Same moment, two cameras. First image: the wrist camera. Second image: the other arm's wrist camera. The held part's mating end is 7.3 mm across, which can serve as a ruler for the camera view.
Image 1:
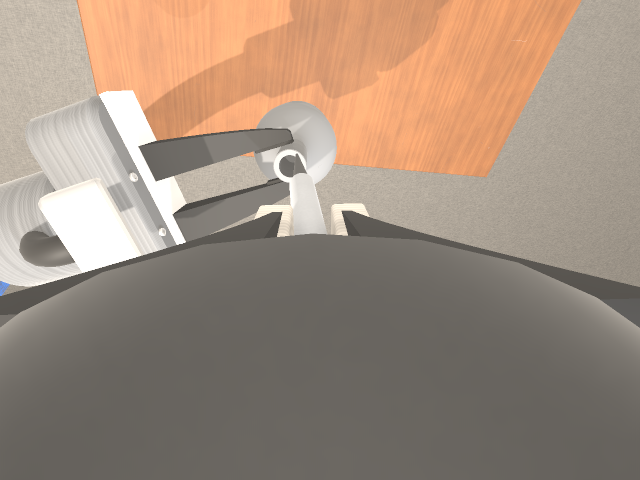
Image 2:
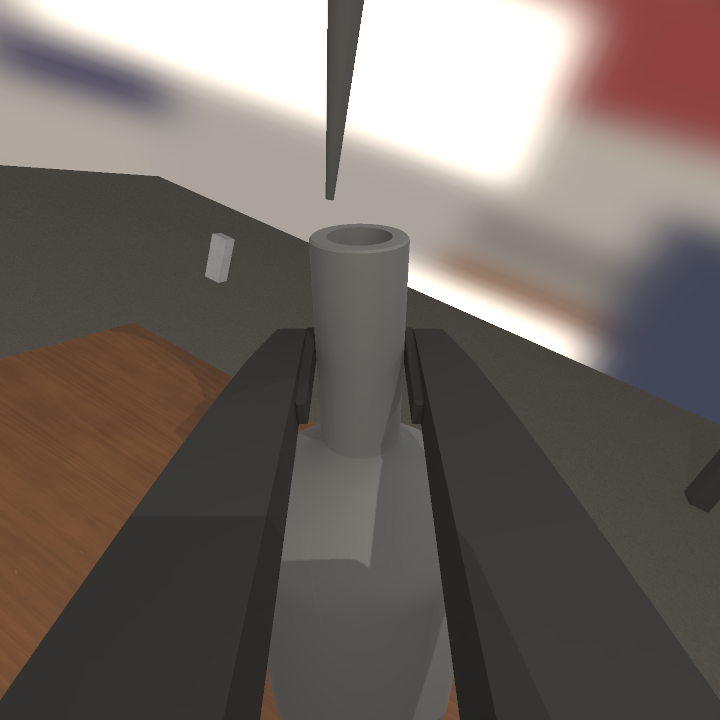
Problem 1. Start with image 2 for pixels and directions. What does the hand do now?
Swing the held part's rear end 7° left and 2° toward the camera, pivoting on its tip. Shift the held part 5.0 mm right and 5.7 mm toward the camera. Then guide it straight in.
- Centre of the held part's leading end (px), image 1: [296, 154]
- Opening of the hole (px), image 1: [290, 166]
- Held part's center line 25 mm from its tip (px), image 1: [299, 170]
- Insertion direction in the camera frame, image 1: [-0.03, -0.40, 0.92]
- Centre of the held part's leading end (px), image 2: [329, 199]
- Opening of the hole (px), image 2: [359, 235]
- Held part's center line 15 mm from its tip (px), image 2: [337, 102]
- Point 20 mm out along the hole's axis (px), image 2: [358, 100]
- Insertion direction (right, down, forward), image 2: [0.01, 0.86, 0.51]
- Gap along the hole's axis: 4.9 mm
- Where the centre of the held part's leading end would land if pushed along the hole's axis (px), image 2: [330, 227]
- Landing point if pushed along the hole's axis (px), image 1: [297, 153]
